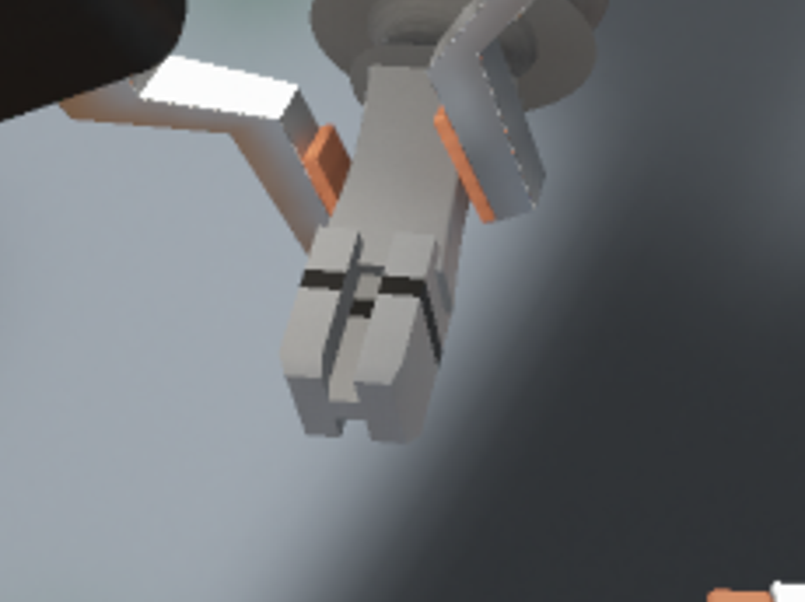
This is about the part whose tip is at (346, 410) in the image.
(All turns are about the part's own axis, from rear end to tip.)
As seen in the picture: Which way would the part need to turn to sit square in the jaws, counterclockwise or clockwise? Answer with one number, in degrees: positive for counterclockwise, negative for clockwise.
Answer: +19
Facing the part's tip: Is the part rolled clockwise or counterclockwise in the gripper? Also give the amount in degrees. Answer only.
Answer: clockwise, 19°
